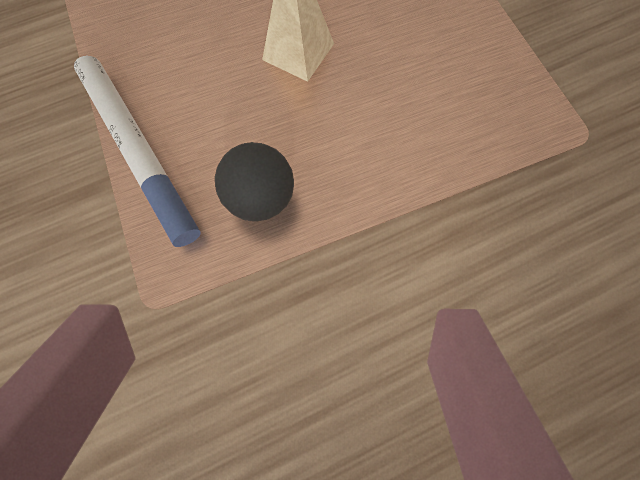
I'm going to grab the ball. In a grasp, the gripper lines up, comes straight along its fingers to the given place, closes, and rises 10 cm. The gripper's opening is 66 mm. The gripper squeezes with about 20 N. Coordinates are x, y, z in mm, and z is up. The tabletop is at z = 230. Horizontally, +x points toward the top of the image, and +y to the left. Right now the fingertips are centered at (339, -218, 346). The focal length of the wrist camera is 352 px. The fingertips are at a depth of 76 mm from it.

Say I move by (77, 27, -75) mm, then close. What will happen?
It slips out as the fingers close.
